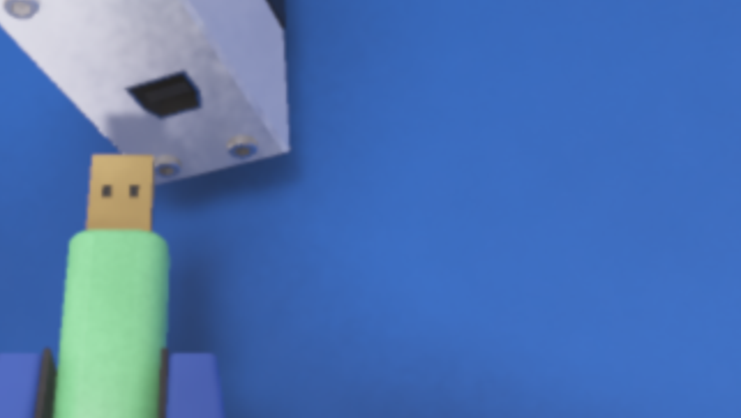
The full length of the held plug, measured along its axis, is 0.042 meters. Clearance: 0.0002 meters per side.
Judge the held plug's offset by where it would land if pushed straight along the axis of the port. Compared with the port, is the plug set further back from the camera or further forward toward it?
Further back
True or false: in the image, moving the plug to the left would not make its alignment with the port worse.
False
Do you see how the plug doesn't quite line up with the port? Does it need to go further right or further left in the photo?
It needs to go further right.
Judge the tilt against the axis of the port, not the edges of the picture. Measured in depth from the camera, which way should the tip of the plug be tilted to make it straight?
Away from the camera
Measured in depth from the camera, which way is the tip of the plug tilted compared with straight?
Toward the camera
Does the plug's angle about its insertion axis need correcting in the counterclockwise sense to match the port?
Yes.
